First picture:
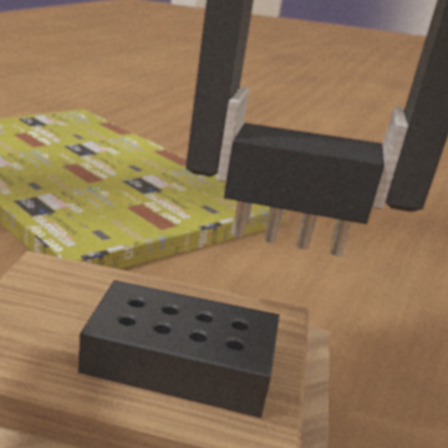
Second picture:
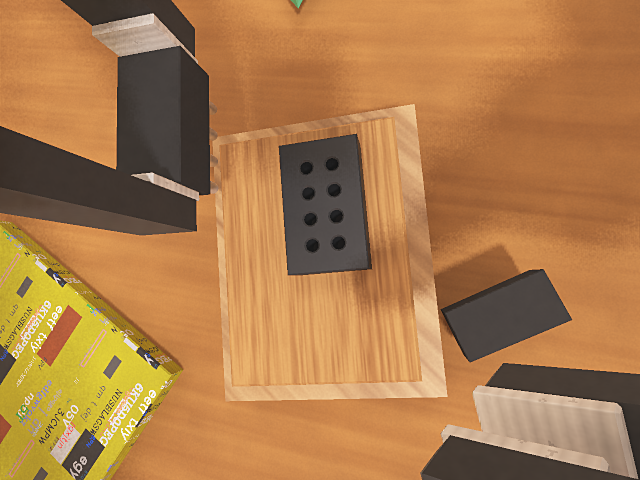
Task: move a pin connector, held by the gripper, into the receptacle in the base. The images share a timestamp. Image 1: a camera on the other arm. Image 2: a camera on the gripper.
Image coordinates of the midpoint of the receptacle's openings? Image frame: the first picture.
(184, 322)
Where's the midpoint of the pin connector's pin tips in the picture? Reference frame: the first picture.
(287, 237)
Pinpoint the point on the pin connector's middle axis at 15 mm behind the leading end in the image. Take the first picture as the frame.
(300, 180)
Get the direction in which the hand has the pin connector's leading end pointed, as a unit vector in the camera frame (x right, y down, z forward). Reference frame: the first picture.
[-0.06, 0.86, 0.51]
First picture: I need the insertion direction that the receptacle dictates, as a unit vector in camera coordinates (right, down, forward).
[-0.06, 0.86, 0.51]
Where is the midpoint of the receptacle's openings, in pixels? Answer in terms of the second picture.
(321, 204)
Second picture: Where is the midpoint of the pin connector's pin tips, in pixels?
(200, 150)
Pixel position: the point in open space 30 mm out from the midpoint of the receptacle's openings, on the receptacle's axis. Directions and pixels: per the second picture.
(294, 179)
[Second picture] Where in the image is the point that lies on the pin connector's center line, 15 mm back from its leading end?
(171, 131)
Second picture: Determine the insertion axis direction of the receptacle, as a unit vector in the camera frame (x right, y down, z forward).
[0.21, 0.09, 0.97]
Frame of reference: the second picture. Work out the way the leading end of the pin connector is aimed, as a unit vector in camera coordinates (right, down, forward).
[0.21, 0.09, 0.97]
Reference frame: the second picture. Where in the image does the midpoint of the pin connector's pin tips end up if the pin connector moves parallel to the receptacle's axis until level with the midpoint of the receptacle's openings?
(216, 160)
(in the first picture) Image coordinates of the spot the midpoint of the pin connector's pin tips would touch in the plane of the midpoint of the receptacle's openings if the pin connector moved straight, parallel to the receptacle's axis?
(279, 270)
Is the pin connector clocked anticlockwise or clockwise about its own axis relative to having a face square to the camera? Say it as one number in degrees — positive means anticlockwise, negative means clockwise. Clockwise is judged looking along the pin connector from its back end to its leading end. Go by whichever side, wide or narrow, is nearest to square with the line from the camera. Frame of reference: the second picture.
35.6
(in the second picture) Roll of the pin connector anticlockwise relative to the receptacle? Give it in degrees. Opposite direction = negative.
-2.1
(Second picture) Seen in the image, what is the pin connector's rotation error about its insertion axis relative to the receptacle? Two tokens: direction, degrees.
clockwise 2.1
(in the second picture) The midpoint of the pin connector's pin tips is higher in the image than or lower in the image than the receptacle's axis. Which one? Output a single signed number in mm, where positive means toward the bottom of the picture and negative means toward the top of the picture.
-16
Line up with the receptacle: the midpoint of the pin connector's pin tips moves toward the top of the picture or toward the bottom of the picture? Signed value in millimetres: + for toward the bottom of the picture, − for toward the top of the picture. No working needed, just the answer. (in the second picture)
16
